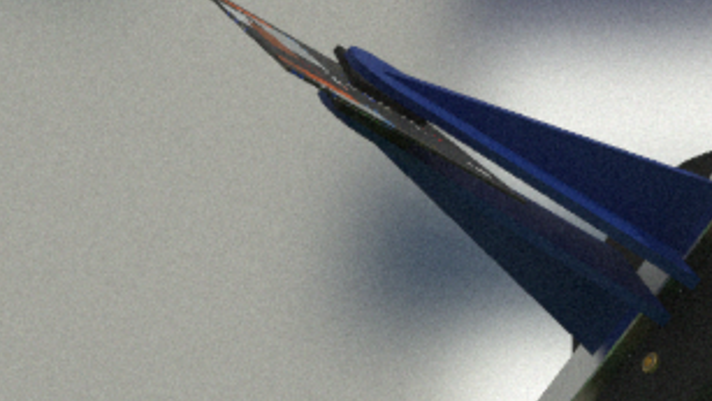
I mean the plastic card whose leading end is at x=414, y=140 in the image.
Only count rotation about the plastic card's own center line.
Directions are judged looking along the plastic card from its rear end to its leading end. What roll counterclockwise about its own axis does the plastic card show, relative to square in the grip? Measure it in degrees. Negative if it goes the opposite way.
-2
